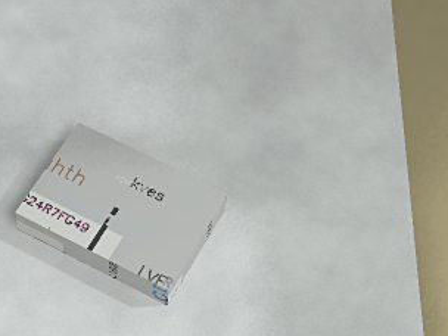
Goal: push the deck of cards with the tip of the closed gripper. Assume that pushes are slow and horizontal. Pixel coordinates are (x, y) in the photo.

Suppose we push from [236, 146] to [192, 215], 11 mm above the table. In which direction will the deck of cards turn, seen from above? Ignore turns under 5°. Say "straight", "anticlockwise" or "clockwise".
clockwise

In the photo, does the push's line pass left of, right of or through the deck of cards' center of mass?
Right of it
